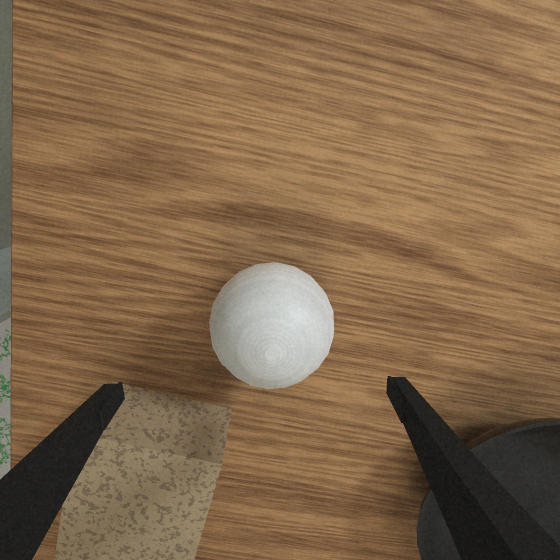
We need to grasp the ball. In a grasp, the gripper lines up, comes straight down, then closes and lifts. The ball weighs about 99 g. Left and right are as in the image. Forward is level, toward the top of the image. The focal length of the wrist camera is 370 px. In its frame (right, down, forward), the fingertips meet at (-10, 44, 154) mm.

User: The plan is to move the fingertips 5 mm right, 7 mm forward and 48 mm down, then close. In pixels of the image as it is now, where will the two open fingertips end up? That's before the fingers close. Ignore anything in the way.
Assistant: (167, 326) and (371, 322)

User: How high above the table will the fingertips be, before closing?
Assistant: 41 mm

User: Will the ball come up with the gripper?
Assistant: Yes
